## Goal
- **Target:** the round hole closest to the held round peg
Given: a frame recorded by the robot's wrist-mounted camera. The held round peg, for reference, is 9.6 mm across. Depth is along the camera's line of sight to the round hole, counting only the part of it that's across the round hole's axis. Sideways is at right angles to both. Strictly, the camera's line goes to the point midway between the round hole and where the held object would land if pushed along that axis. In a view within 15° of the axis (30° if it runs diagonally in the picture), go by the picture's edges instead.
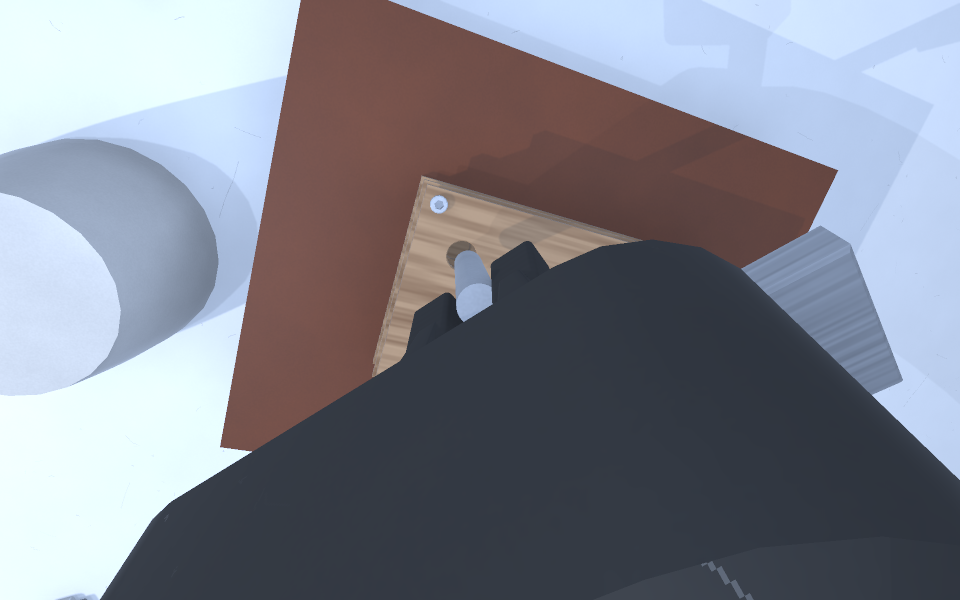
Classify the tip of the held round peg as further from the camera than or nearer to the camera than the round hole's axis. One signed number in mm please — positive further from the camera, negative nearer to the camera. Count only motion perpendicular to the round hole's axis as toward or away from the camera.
+0.4

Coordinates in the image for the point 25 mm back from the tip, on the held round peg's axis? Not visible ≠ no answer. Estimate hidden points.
[470, 274]

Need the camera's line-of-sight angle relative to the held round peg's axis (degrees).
7

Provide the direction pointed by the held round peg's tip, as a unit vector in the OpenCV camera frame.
[-0.06, -0.20, 0.98]

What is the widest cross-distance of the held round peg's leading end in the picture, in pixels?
27

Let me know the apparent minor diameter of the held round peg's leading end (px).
27

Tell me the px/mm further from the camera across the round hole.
2.6

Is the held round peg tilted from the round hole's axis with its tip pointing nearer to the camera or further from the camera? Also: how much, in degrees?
11° further

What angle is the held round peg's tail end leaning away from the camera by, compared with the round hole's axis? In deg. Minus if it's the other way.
-11

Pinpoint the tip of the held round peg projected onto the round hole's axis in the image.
[466, 264]

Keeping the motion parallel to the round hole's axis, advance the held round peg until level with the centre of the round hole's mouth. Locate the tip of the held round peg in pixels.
[463, 256]

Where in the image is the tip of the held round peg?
[468, 264]

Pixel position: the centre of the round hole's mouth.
[462, 256]

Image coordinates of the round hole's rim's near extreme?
[454, 243]

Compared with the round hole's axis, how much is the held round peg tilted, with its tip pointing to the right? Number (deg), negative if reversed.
+2

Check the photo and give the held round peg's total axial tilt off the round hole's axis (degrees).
11
